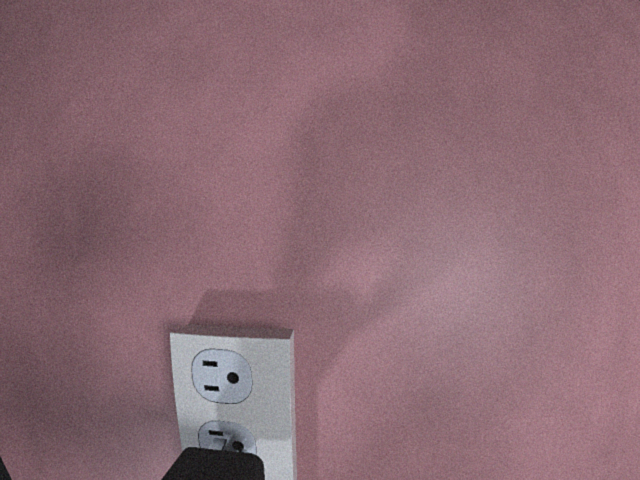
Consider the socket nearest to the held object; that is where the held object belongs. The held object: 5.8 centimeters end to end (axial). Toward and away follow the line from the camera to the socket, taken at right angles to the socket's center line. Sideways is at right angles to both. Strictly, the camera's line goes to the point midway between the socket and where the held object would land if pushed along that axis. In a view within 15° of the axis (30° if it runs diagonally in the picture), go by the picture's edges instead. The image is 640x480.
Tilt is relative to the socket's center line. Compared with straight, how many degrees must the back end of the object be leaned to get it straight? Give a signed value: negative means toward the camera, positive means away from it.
+3°
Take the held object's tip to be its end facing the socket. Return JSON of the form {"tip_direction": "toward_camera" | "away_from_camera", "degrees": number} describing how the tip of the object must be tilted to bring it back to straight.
{"tip_direction": "toward_camera", "degrees": 3}
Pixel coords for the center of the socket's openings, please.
[226, 444]
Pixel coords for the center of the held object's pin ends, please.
[231, 451]
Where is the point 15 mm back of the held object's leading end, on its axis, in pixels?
[225, 465]
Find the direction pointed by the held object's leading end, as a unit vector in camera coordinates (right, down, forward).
[-0.03, 0.12, 0.99]
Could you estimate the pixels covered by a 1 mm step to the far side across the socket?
1.5
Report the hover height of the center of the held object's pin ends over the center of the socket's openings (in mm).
3.1
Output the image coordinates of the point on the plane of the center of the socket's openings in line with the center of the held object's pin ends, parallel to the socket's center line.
[233, 448]
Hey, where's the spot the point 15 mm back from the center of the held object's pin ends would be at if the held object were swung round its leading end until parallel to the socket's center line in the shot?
[224, 466]
